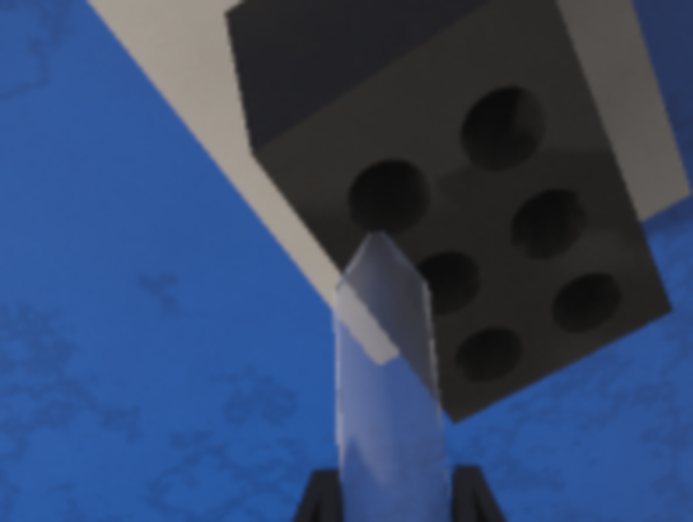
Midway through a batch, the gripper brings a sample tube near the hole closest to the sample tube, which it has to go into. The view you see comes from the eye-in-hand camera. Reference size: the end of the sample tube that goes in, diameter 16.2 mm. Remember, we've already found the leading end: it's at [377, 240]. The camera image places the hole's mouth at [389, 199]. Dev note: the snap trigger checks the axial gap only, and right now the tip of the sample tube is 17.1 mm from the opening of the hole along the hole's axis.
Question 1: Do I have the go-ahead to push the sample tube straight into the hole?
Not yet. Tilt the sample tube's tail end 9 degrees right and 3 degrees toward the camera, pivoting on its leading end. Move the sample tube 4 mm right and 4 mm away from the camera. Then slide it straight in.
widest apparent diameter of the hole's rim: 87 px
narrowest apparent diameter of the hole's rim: 74 px
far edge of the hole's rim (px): [400, 233]
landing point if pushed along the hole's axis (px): [361, 187]
